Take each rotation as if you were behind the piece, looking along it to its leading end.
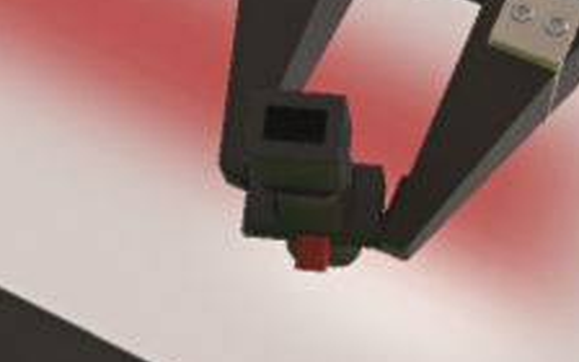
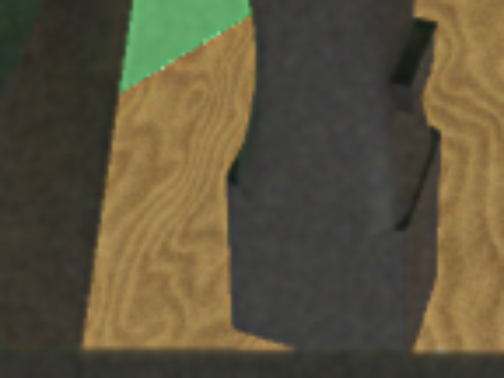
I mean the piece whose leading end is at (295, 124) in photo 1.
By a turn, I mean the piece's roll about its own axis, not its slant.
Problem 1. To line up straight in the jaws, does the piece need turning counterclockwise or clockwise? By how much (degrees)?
counterclockwise, 19°
